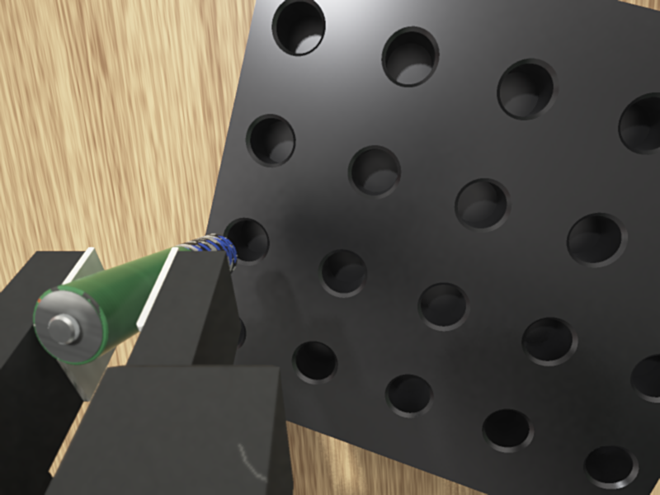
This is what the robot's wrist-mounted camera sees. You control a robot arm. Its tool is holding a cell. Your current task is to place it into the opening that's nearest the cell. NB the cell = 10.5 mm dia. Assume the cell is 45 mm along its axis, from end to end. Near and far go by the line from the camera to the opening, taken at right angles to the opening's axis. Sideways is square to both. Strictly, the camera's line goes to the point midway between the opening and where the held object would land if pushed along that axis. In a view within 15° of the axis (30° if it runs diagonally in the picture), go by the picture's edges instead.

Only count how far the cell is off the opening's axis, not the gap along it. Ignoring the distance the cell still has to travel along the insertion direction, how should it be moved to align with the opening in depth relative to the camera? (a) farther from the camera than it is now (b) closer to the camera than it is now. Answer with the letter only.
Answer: a
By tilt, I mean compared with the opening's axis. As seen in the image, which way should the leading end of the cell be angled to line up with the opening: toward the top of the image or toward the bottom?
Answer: top
